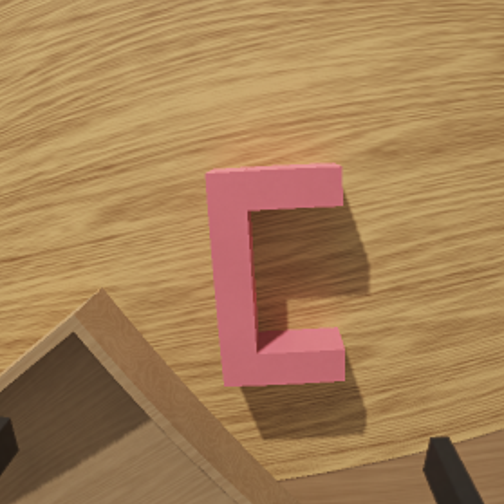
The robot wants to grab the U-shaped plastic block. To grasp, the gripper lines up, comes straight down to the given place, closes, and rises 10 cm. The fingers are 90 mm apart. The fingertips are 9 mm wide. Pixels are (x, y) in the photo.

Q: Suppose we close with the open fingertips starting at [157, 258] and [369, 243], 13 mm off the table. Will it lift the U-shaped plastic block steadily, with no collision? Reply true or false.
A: true
